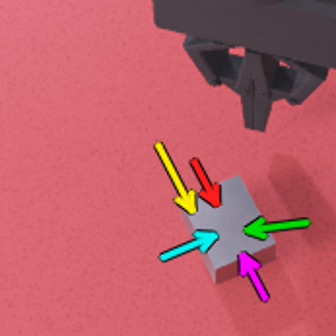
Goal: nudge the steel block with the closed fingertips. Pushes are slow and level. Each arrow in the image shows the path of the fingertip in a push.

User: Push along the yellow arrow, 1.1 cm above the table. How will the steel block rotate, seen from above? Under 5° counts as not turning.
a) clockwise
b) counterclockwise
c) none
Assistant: b
